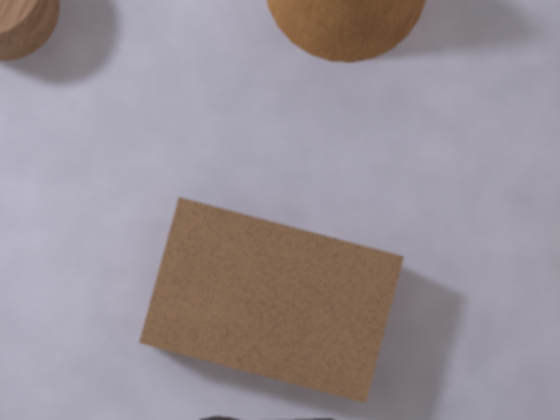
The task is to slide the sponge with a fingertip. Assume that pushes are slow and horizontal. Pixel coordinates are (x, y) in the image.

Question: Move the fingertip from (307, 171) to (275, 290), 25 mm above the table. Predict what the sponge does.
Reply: It slides along with almost no turn.
